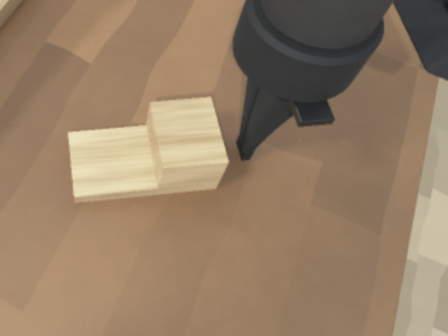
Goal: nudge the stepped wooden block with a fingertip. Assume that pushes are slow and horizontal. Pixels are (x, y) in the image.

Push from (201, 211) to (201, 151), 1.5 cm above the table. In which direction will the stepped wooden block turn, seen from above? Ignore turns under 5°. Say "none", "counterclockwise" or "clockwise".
counterclockwise
